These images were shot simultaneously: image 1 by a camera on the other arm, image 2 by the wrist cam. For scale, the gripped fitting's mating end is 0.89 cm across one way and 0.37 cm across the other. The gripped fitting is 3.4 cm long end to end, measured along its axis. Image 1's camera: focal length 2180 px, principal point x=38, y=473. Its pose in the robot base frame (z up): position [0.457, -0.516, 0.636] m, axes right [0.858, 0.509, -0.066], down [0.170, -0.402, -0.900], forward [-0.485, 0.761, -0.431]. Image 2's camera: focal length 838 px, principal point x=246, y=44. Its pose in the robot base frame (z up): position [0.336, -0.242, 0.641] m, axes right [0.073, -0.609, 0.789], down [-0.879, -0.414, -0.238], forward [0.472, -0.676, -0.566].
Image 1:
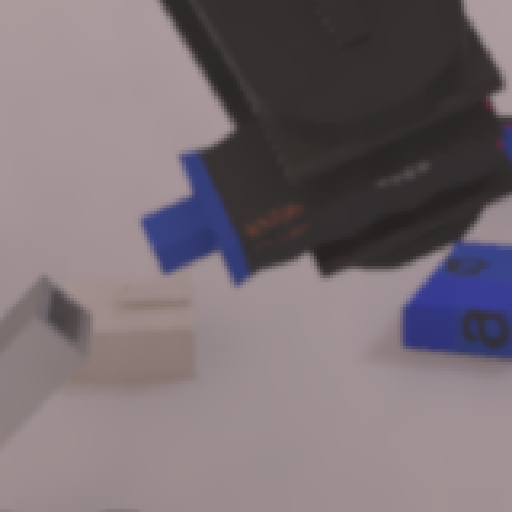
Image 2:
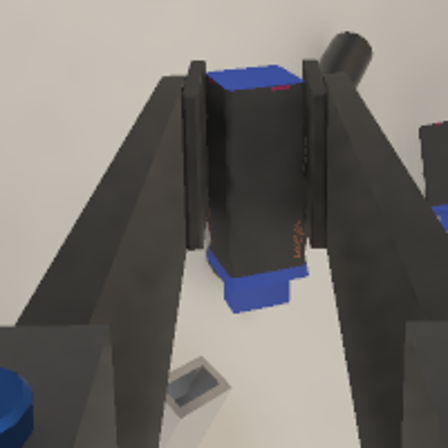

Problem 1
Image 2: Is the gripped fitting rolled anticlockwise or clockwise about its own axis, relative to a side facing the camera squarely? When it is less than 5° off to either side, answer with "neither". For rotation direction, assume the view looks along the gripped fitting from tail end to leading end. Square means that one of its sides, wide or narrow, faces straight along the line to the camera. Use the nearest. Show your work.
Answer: Across its leading end, its midline runs from x=229, y=308 to x=284, y=297
Square to the camera, that would run from x=228, y=303 to x=286, y=302
So it's rolled about 20° anticlockwise
Answer: anticlockwise

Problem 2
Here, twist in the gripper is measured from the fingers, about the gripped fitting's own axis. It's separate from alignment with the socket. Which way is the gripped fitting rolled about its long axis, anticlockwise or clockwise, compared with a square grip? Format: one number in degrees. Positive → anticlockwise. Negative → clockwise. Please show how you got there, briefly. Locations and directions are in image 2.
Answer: Across its leading end, its midline runs from x=229, y=308 to x=284, y=297
Square in the fingers, that would run from x=228, y=303 to x=286, y=302
So it's rolled about 20° anticlockwise
Answer: 20

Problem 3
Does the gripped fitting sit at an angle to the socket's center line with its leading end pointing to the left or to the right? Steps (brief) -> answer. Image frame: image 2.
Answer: Leading end at x=257, y=302
30 mm back along its center line: x=254, y=105
If it were straight, that would be at x=351, y=135
The difference has a component of 99.7 px to the left
At about 7.36 px/mm, that's 99.7 / 7.36 = 13.5 mm
Its tail end leans asin(13.5 / 30) = 27° that way, so its leading end points to the right
Answer: right

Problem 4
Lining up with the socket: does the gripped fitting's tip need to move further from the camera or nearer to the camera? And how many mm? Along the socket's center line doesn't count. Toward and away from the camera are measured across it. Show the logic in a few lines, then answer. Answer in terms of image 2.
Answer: Image 2: leading end at x=257, y=302, socket at x=191, y=385
Image 1: leading end at x=151, y=248, socket at x=64, y=315
Let g be the gap along the axis, d the offset away from image 2's camera, and s the offset to the right in image 2
s ≈ 2.4 mm
In image 2 it looks 14.3 mm out along the axis: 0.77 g + 0.64 d - 0.01 s = 14.3
In image 1 it looks 10.4 mm out along the axis: 0.95 g - 0.26 d - 0.17 s = 10.4
Solving: g = 13.2 mm, d = 6.5 mm
Answer: nearer, 6.5 mm

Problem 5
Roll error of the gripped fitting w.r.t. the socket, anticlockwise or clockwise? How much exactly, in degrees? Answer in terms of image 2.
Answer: clockwise, 33°

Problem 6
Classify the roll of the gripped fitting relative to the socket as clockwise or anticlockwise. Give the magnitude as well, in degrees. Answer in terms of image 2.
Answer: clockwise, 33°
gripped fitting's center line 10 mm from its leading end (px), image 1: x=246, y=205
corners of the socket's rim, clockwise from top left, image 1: x=52, y=287, x=81, y=311, x=76, y=344, x=47, y=320
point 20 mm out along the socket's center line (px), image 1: x=197, y=174
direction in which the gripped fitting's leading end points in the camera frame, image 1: [-0.91, 0.41, 0.09]
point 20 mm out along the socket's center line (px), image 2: x=249, y=280
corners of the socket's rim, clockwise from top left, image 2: x=162, y=387, x=202, y=365, x=220, y=383, x=180, y=407
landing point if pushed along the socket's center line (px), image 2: x=220, y=368
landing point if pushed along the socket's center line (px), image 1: x=61, y=342
